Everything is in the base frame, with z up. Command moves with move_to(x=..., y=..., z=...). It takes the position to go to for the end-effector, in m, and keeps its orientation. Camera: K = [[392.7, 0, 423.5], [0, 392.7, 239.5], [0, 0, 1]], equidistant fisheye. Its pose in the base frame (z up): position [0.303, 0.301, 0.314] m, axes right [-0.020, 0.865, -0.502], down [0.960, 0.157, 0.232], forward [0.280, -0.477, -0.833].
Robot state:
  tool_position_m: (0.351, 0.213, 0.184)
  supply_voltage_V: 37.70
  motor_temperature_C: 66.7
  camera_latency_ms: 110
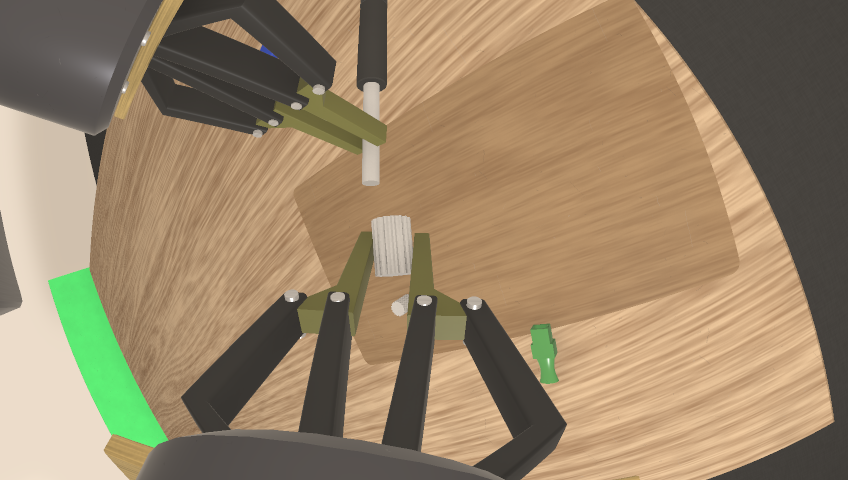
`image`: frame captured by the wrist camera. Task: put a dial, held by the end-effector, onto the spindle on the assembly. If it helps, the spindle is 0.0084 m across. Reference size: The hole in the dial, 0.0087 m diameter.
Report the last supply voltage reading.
37.70 V
